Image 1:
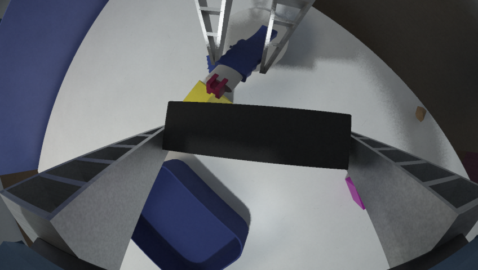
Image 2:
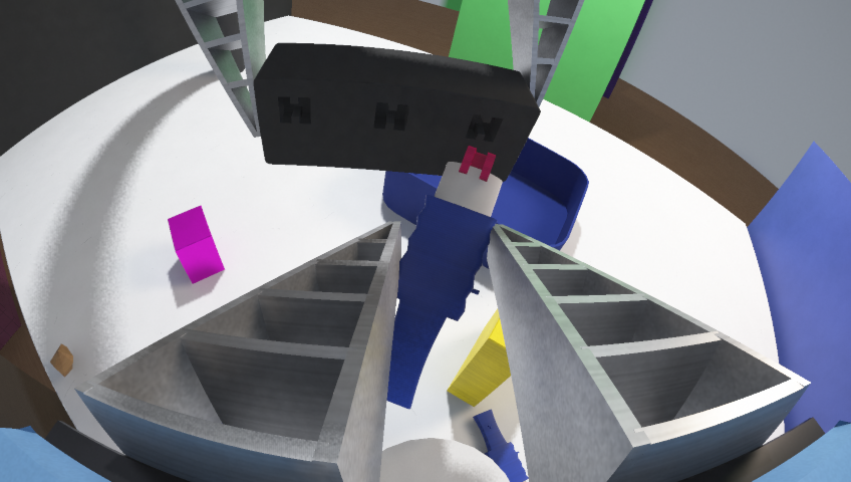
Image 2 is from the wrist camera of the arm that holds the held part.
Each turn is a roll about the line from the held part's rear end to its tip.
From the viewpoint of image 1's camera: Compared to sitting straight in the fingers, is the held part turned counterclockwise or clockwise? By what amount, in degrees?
3° clockwise
